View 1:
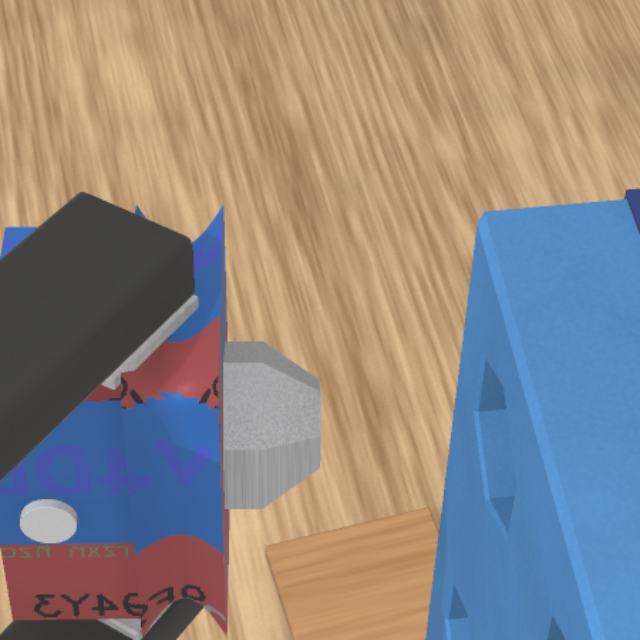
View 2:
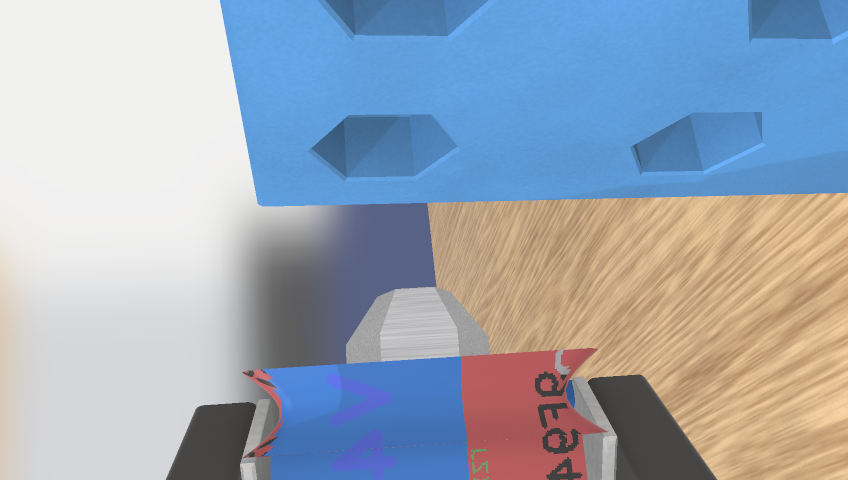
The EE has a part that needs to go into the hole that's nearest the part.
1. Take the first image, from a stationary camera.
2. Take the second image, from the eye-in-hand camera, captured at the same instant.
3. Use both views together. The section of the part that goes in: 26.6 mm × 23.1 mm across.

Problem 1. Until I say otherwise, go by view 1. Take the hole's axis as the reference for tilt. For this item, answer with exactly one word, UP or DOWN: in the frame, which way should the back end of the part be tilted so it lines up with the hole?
DOWN

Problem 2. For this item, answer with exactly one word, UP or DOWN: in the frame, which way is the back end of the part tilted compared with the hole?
UP

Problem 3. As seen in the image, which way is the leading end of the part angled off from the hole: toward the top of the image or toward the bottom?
bottom

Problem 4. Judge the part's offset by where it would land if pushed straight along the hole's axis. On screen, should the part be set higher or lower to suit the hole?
lower

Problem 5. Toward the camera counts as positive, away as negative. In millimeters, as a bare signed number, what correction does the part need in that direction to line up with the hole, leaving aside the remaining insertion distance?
10.5

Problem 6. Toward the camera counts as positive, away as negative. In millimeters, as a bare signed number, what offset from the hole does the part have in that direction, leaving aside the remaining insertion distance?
-10.5

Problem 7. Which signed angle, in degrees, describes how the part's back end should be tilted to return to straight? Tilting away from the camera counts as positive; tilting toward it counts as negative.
-4°

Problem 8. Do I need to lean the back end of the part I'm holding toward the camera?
Yes.

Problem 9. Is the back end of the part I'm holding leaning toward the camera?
No.
